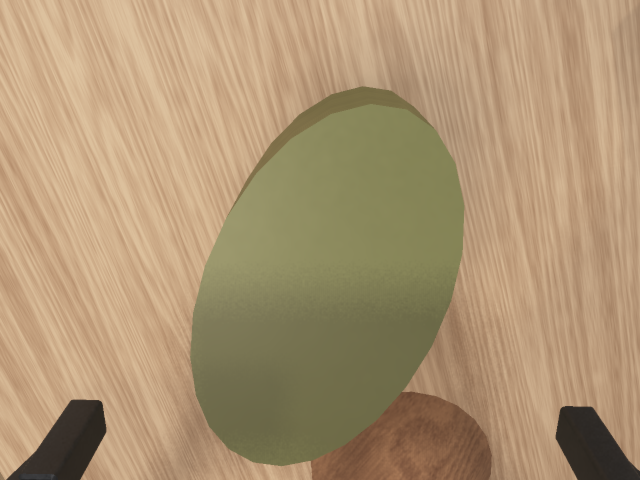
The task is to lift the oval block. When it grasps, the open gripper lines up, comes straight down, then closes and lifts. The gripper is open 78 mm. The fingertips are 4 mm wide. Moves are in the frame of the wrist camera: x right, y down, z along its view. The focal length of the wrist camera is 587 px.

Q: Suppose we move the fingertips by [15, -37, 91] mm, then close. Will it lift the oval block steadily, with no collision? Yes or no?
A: No
